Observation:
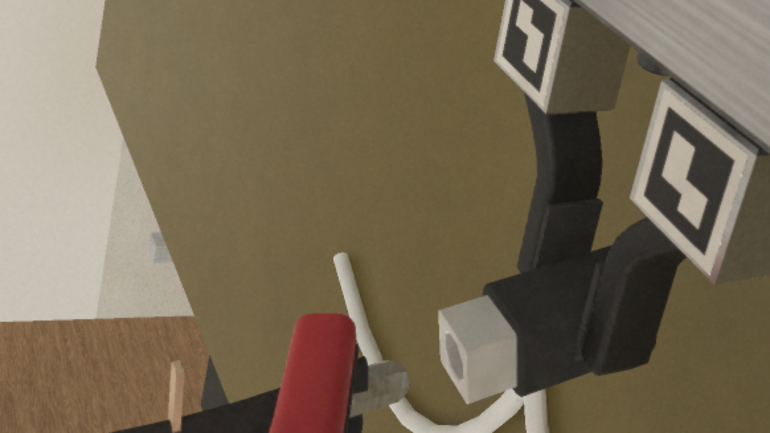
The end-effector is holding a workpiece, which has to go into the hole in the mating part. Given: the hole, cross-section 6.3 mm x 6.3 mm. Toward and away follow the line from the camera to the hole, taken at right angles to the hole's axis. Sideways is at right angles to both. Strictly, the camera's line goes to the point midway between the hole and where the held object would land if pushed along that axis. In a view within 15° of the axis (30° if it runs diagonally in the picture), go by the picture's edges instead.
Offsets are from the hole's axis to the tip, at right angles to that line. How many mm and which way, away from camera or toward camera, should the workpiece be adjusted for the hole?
2.9 mm toward the camera.
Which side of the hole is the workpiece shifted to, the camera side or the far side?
The far side, 2.9 mm.
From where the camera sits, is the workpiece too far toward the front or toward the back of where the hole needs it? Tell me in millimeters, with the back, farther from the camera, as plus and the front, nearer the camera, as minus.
+2.9 mm
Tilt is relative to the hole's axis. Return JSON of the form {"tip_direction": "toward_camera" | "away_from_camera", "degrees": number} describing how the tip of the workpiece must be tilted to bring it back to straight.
{"tip_direction": "toward_camera", "degrees": 11}
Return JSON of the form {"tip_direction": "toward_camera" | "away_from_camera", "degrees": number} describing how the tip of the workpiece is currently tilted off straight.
{"tip_direction": "away_from_camera", "degrees": 11}
